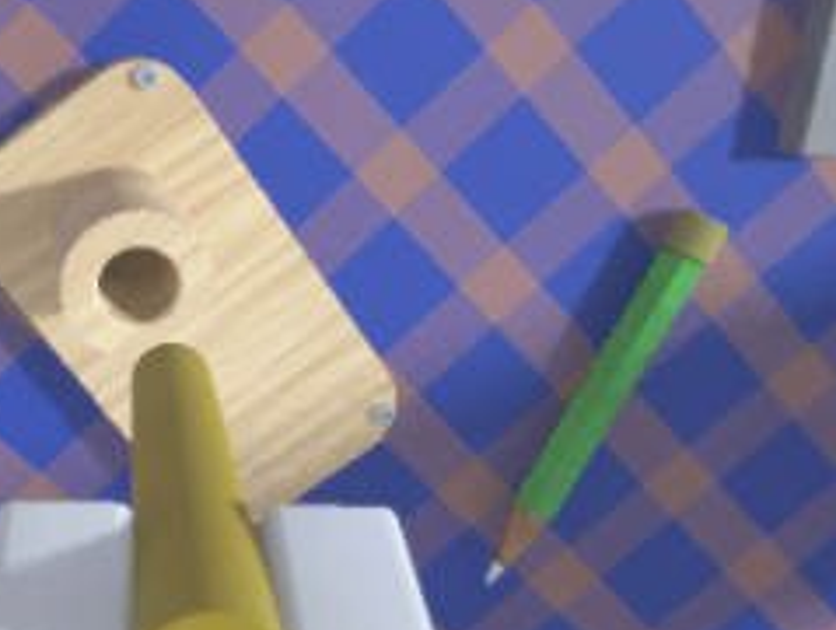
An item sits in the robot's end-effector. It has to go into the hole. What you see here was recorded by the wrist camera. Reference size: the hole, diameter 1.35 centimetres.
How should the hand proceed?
Swing the item's rear end 3° right and 8° to the far side, pivoting on its tip. Move the item 1.5 mm to the near side. Then guide it straight in.
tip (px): [171, 382]
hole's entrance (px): [138, 286]
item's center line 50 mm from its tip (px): [190, 525]
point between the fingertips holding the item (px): [193, 541]
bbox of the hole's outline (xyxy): [98, 247, 178, 324]
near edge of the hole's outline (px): [125, 250]
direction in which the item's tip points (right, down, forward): [0.00, -0.23, 0.97]
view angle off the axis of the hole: 19°
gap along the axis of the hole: 38.0 mm
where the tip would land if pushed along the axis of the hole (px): [140, 294]
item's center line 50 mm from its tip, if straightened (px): [240, 582]
